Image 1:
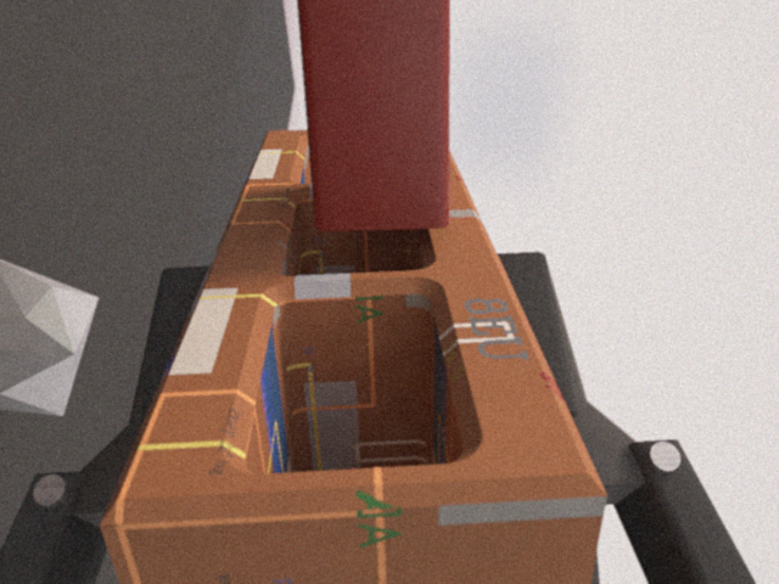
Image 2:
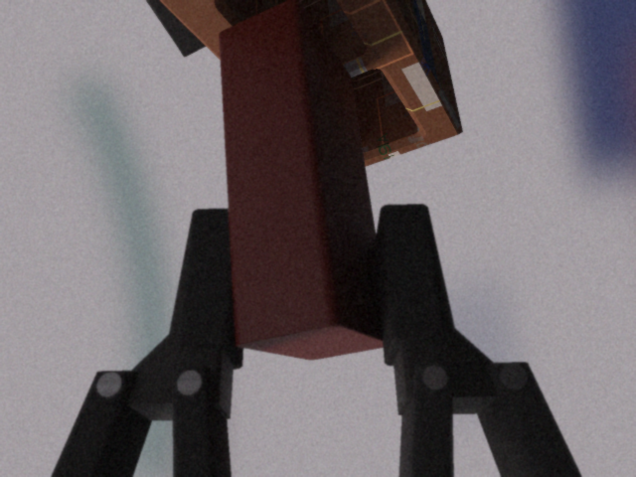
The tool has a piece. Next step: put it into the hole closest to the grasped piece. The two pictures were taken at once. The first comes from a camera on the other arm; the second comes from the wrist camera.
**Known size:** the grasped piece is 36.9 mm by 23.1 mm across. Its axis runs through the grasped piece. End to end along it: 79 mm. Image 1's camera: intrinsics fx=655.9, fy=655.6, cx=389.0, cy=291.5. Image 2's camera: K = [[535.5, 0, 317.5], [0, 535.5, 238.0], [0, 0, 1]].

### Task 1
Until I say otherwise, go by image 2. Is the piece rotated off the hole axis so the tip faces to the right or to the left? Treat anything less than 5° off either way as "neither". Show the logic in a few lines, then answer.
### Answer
Tip at (289, 58)
50 mm back along its center line: (308, 226)
If it were straight, that would be at (296, 219)
The difference has a component of 11.5 px to the right
At about 4.22 px/mm, that's 11.5 / 4.22 = 2.7 mm
Its rear end leans asin(2.7 / 50) = 3° that way, so its tip points to the left
=> neither
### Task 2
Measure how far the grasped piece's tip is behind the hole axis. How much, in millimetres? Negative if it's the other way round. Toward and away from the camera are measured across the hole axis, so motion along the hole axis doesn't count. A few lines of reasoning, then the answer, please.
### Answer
Image 2: tip at (289, 58), hole at (299, 31)
Image 1: tip at (383, 201), hole at (352, 222)
Let g be the gap along the axis, d the offset away from image 2's camera, and s the offset to the right in image 2
s ≈ -3.1 mm
In image 2 it looks 6.7 mm out along the axis: 0.68 g + 0.73 d + 0.01 s = 6.7
In image 1 it looks 3.8 mm out along the axis: 0.92 g + 0.33 d + 0.19 s = 3.8
Solving: g = 2.2 mm, d = 7.2 mm
=> 7.2
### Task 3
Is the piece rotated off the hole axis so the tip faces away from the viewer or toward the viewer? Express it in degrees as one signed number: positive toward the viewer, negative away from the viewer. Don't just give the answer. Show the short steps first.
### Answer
If it were straight, the piece would be seen about 45° from end-on
It's seen about 51° from end-on
Its rear end leans 51 - 45 = 6° away from the viewer, so its tip points toward the viewer
=> 6
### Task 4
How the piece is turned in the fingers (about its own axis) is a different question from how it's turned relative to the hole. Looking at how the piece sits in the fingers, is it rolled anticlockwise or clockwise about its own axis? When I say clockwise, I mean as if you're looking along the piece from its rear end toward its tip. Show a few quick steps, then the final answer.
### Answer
Across its tip, its midline runs from (253, 73) to (327, 42)
Square in the fingers, that would run from (247, 62) to (331, 54)
So it's rolled about 25° anticlockwise
=> Anticlockwise
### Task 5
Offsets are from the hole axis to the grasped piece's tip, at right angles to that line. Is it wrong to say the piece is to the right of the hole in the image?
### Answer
Yes
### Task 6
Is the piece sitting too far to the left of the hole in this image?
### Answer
Yes
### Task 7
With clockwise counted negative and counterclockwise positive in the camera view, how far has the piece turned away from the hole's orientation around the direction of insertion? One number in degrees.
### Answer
-4°
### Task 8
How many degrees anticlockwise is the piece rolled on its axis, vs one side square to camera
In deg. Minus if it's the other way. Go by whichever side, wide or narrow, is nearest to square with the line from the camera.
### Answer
24
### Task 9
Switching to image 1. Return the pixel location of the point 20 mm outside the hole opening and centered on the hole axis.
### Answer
(346, 116)
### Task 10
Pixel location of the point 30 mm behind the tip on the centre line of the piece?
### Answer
(377, 35)
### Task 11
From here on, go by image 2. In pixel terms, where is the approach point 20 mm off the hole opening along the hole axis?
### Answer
(303, 90)
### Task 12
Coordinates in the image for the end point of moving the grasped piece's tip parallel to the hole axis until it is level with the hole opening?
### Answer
(289, 52)
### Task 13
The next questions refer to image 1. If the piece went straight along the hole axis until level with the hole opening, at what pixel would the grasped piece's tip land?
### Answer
(384, 212)
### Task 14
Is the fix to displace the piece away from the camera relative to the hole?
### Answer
No
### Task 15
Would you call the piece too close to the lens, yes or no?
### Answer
No
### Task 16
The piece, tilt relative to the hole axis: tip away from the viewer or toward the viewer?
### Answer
Toward
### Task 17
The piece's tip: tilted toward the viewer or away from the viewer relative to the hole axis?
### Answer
Toward
